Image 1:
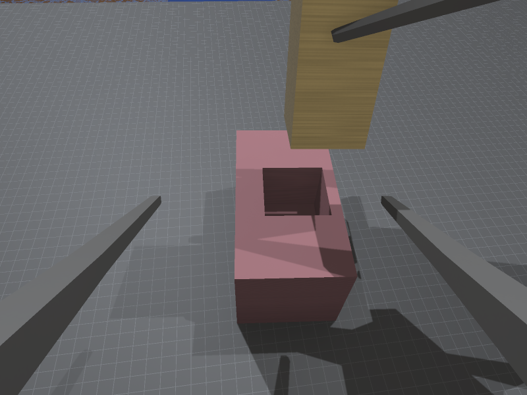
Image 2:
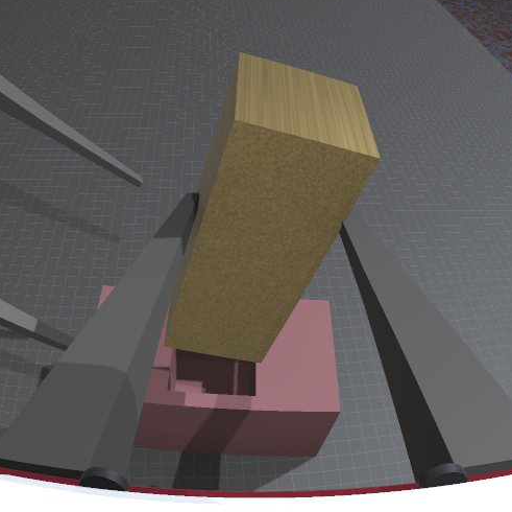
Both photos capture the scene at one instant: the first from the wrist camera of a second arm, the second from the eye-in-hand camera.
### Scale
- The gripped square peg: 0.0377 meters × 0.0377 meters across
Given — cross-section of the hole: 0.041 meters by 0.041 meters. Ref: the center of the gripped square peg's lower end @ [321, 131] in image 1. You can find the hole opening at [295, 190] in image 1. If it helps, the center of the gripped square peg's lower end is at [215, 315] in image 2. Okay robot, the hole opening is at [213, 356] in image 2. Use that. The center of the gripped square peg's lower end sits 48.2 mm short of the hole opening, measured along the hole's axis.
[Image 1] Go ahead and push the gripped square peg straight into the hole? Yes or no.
No. Swing the gripped square peg's rear end 3° right and 11° closer to the camera, pivoting on its tip. Move the gripped square peg 9.1 mm left and 2.5 mm closer to the camera. Then slide it straight in.
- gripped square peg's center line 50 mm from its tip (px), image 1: [334, 33]
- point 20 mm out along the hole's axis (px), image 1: [298, 168]
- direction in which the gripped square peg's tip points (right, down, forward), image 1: [-0.03, 0.78, 0.62]
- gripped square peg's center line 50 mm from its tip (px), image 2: [251, 230]
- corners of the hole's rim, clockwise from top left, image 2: [175, 319], [256, 324], [255, 396], [167, 390]
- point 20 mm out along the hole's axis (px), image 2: [214, 334]
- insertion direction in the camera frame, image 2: [-0.09, 0.75, 0.66]
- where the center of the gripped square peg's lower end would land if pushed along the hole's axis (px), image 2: [213, 373]
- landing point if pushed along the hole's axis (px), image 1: [309, 189]
